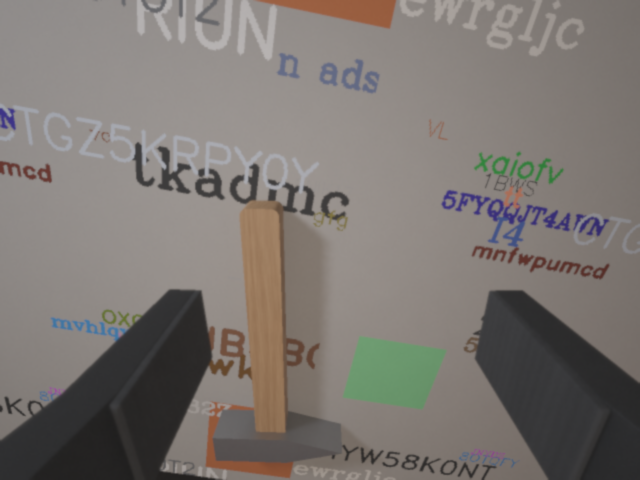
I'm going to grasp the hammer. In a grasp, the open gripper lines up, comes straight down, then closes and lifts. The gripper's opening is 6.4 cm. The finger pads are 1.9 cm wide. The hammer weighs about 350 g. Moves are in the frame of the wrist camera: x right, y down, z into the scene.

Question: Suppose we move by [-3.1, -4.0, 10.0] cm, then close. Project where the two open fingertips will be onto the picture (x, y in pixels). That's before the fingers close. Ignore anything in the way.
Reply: [215, 203] and [331, 203]

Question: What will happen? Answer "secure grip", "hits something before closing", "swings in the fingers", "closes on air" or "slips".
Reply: swings in the fingers
